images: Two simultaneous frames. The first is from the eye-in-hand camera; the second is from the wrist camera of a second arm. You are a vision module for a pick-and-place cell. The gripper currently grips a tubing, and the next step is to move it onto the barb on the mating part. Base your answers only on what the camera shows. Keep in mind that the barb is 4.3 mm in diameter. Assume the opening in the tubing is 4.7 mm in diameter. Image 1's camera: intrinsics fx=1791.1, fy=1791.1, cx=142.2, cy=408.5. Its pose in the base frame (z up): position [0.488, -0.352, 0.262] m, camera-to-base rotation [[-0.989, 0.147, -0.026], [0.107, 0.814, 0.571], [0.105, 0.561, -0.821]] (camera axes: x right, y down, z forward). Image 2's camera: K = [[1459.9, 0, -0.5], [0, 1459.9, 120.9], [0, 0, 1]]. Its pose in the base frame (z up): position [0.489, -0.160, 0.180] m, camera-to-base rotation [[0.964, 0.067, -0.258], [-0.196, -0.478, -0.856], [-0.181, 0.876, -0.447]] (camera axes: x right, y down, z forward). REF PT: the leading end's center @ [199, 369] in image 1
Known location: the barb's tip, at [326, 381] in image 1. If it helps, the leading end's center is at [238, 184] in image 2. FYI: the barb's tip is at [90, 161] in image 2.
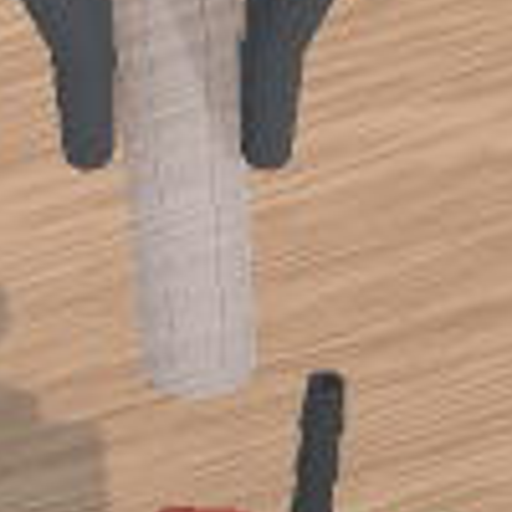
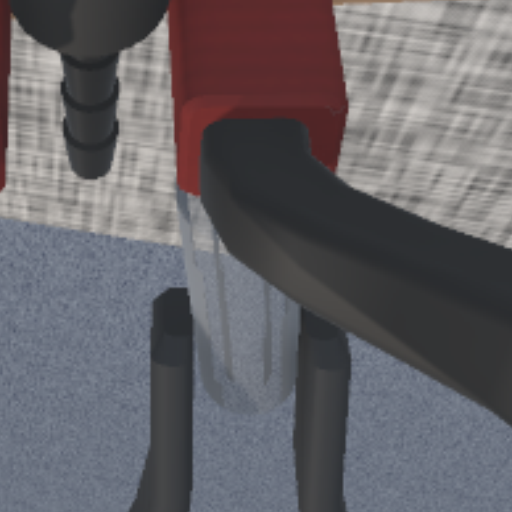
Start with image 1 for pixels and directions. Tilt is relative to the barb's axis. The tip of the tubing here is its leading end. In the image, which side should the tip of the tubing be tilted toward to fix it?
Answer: Left
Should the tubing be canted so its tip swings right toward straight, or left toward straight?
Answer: Left
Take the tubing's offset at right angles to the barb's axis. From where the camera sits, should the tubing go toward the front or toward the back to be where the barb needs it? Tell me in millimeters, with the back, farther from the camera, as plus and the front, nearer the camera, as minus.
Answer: +1.9 mm
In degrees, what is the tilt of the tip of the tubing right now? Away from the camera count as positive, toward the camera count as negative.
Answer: -2°
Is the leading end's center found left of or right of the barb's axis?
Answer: Left
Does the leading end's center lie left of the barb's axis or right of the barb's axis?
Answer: Left
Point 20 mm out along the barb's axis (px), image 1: [348, 188]
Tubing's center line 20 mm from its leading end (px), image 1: [185, 168]
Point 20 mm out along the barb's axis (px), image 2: [92, 271]
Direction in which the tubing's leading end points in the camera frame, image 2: [-0.16, -0.49, -0.86]
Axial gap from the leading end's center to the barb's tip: 1.5 mm
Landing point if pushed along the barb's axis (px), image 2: [240, 175]
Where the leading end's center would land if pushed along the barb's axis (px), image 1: [198, 382]
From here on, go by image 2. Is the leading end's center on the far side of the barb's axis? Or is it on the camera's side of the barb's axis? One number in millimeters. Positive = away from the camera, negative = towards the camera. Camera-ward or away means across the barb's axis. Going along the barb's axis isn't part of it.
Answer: -0.2
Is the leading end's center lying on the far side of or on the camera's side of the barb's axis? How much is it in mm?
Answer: 0.2 mm to the camera's side
